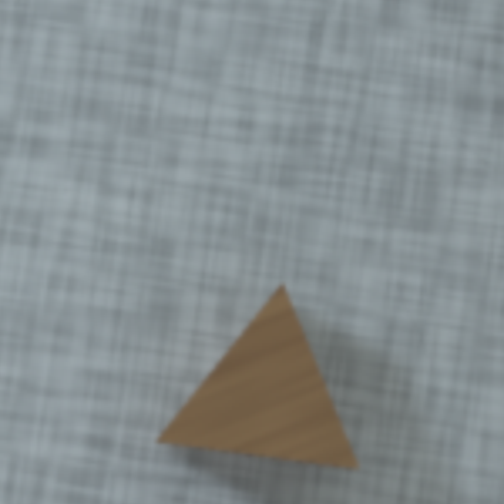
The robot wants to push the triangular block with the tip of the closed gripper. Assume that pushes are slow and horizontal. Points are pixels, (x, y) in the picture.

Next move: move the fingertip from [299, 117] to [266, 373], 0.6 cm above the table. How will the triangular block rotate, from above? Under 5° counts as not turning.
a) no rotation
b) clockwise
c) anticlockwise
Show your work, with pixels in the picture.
In the picture, it goes mostly down.
The center of mass is at [261, 398].
The push's line passes through the center of mass.
Pushing down, through the center of mass, slides it with almost no turn.
Answer: a
